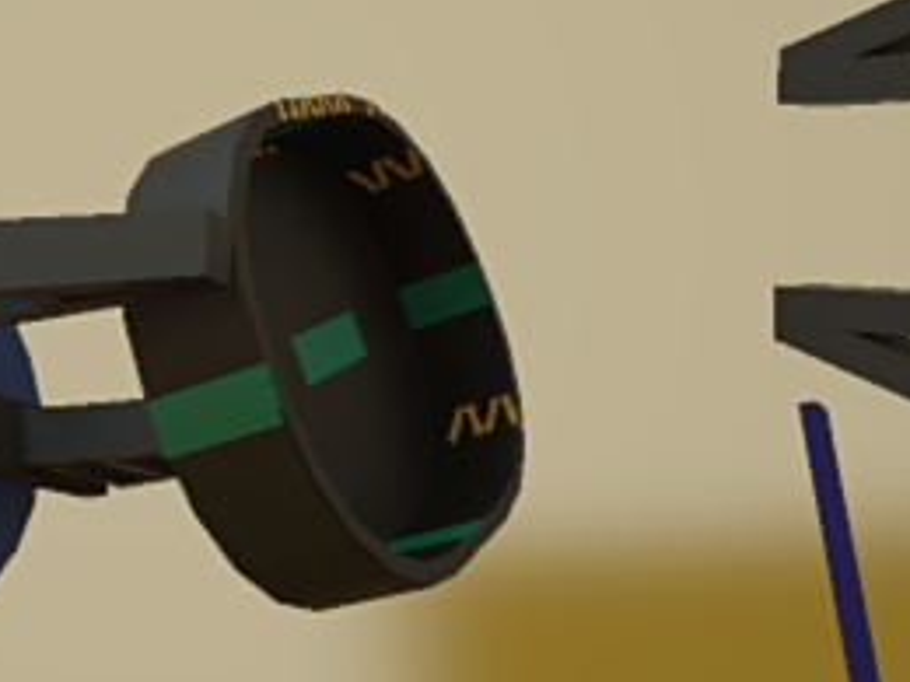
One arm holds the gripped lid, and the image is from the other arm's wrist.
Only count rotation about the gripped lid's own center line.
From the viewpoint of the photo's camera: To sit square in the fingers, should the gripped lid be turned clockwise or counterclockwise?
clockwise
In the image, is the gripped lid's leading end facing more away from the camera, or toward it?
toward
